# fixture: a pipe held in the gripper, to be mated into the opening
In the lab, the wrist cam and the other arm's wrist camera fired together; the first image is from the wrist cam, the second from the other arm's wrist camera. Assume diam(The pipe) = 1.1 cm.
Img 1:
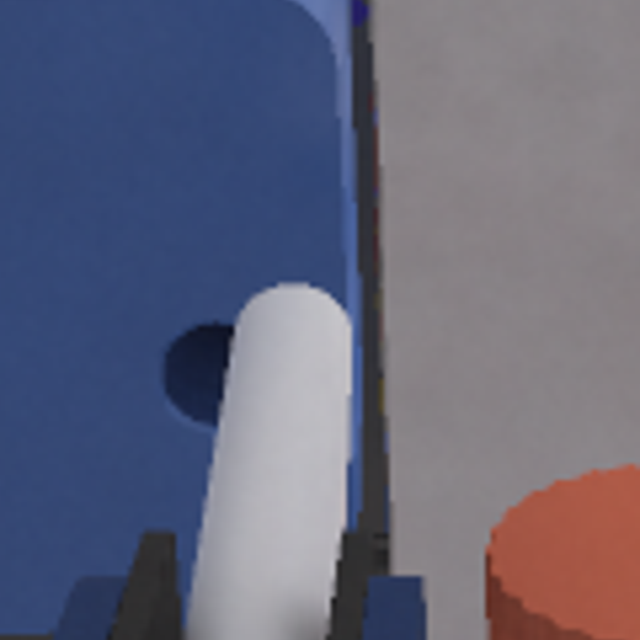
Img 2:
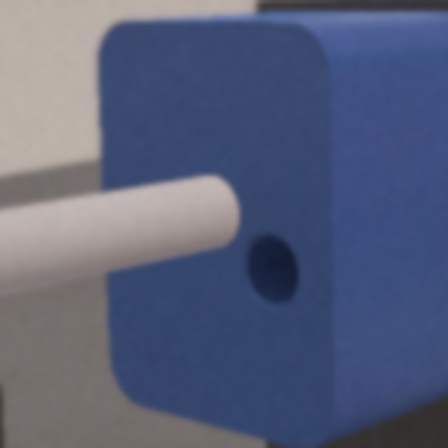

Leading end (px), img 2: (212, 211)
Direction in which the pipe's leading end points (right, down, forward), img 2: [0.67, -0.16, 0.72]
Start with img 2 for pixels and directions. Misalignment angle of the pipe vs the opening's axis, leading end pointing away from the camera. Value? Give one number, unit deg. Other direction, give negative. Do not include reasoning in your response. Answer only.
0.0
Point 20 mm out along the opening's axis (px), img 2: (185, 291)
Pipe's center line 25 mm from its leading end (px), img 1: (281, 460)
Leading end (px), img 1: (293, 339)
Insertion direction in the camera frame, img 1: [-0.04, -0.41, 0.91]
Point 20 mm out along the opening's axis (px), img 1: (202, 463)
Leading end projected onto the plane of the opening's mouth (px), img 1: (303, 250)
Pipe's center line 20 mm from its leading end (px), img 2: (113, 230)
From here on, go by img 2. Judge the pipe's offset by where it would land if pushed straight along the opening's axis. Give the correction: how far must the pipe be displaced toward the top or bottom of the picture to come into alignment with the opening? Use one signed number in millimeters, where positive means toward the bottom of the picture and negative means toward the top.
+11 mm
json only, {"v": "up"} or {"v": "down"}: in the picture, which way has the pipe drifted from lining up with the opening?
{"v": "up"}
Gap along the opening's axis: 23 mm
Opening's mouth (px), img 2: (269, 270)
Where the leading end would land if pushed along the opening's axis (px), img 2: (311, 193)
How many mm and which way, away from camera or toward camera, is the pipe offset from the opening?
13 mm toward the camera.
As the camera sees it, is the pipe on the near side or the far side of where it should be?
the near side
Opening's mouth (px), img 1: (217, 378)
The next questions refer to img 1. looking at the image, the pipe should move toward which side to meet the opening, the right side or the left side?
the left side
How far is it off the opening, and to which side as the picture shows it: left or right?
7 mm to the right
